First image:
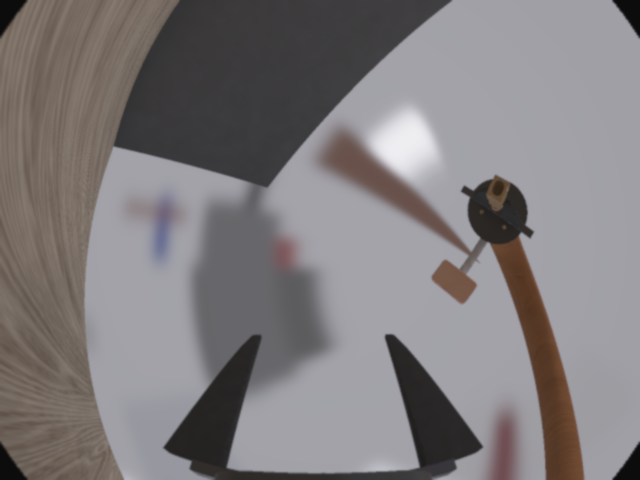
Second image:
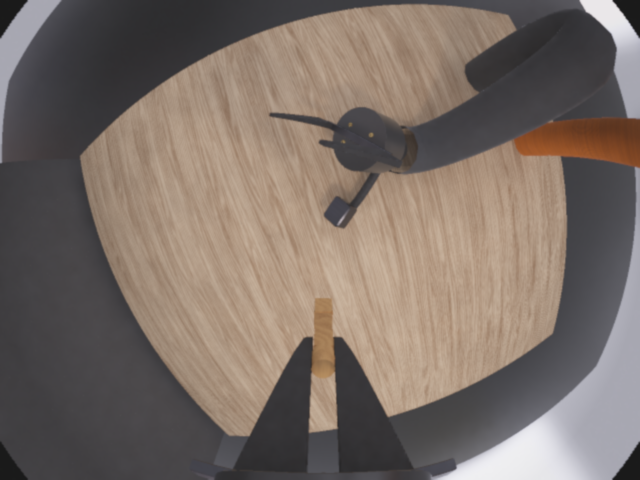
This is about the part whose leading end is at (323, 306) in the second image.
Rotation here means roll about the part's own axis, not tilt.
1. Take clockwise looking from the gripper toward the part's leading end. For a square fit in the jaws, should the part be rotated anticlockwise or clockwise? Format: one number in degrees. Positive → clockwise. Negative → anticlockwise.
-2
